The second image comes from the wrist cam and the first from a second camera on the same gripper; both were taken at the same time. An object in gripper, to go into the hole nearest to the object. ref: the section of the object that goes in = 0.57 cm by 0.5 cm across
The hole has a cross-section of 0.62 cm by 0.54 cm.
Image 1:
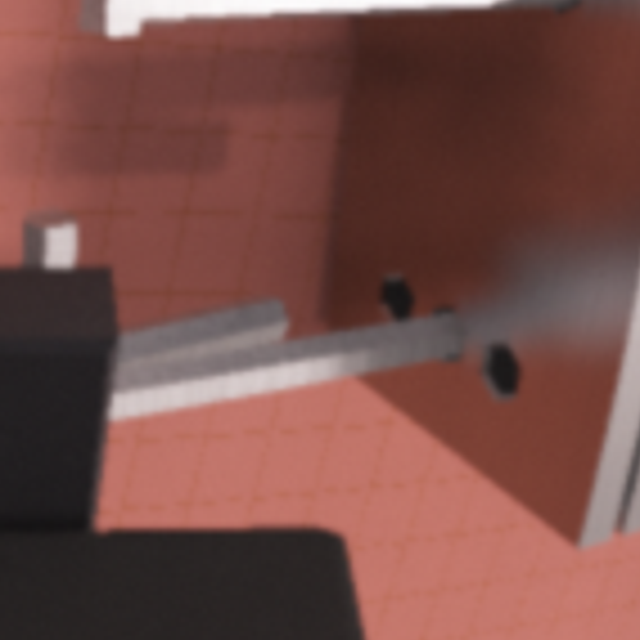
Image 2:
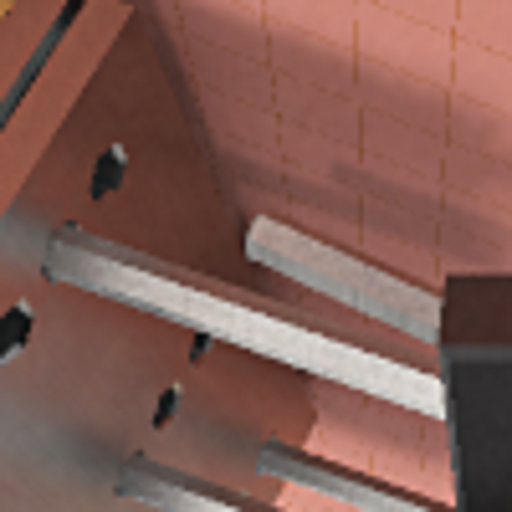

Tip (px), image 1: x=275, y=316
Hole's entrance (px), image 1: x=396, y=301
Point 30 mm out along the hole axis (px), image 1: x=183, y=336
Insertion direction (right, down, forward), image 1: [0.94, -0.13, 0.33]
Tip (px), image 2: x=257, y=232
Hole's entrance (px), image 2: x=108, y=175
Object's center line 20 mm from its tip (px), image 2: x=419, y=308
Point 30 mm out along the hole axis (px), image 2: x=360, y=264
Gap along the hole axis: 17.9 mm
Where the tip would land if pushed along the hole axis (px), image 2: x=109, y=179
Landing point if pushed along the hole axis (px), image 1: x=398, y=296

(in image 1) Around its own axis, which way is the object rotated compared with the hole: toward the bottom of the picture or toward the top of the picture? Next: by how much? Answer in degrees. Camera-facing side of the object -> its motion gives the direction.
Down, 19°

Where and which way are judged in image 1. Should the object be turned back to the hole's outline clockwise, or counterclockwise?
counterclockwise

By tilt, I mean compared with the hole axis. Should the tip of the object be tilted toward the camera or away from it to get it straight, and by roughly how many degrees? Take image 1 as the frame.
Toward the camera, 5°

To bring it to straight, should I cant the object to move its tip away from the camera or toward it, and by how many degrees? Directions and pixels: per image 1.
Tip toward the camera, 5°

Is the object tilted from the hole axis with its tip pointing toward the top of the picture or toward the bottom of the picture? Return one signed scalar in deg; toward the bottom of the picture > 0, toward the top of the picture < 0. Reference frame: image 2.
-5

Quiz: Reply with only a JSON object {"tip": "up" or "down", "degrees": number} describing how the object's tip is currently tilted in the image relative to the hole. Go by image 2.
{"tip": "up", "degrees": 5}
